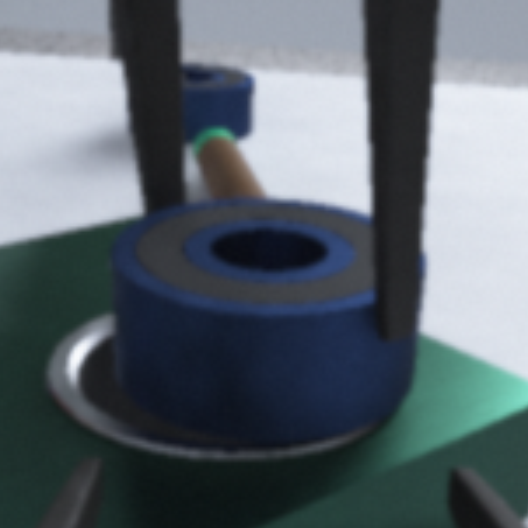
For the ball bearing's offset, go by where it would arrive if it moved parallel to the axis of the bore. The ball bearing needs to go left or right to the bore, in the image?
Left

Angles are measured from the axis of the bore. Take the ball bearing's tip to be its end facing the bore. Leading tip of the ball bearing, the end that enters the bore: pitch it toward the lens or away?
Toward the lens

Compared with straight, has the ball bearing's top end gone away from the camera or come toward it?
Toward

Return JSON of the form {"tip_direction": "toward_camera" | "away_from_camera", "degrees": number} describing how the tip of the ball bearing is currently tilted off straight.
{"tip_direction": "away_from_camera", "degrees": 2}
